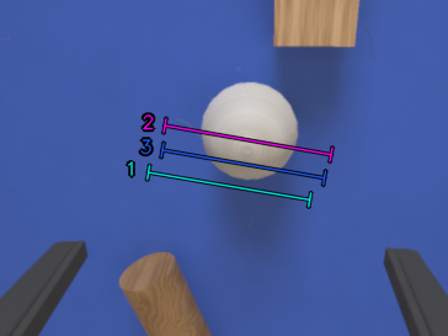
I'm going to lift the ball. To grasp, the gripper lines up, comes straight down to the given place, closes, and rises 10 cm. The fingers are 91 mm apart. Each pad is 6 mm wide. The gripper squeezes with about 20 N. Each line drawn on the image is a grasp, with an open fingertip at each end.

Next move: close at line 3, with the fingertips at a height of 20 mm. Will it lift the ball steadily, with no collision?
No.
